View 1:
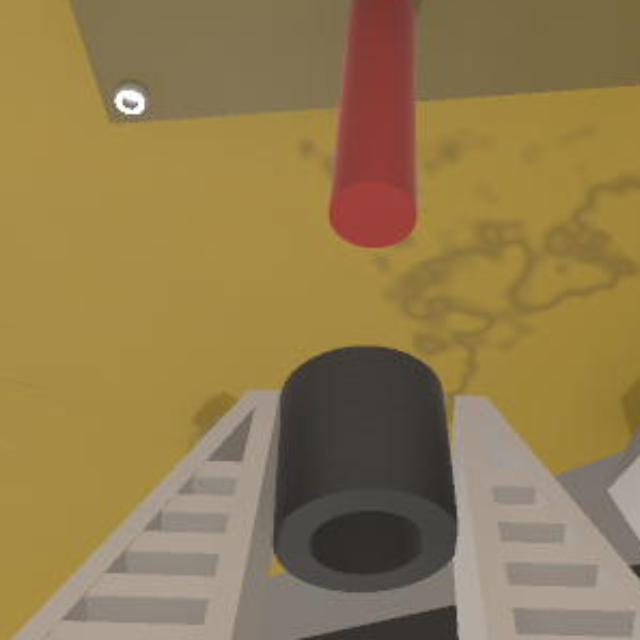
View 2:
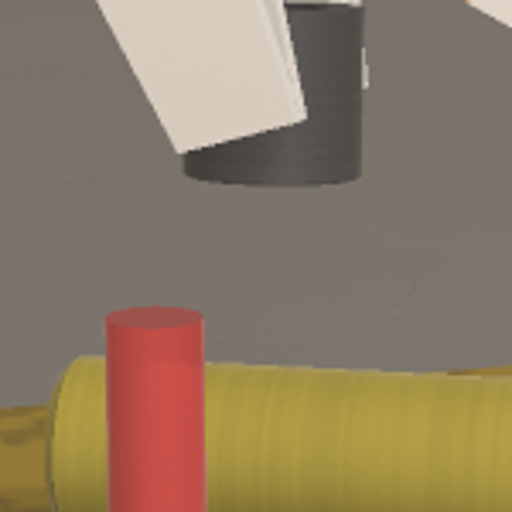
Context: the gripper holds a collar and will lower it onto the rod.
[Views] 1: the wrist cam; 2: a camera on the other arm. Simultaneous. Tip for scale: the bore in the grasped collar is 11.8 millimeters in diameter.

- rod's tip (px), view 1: [372, 215]
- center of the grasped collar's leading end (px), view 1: [361, 398]
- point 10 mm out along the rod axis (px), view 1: [370, 274]
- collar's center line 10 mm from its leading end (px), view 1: [364, 474]
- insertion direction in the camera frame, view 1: [0.02, -0.58, 0.81]
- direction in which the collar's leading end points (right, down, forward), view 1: [-0.04, -0.59, 0.81]
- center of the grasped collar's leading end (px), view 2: [271, 175]
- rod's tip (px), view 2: [154, 317]
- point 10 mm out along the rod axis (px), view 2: [152, 227]
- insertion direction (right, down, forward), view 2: [0.02, 0.99, 0.16]
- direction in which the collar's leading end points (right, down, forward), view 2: [-0.01, 0.99, 0.10]
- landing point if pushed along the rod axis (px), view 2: [273, 326]
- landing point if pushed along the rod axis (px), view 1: [366, 294]
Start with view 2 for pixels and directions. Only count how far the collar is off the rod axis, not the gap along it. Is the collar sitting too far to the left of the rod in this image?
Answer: No
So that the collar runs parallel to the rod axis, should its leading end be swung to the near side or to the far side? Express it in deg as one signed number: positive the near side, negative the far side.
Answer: -3
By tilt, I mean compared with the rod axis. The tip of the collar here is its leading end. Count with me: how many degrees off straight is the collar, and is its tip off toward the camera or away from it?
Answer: 3 degrees, toward the camera.
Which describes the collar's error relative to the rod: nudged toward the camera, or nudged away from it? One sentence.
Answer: It's nudged toward the camera.
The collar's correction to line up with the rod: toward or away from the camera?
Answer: Away
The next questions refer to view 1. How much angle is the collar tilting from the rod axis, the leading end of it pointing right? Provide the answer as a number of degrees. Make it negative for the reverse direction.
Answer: -4
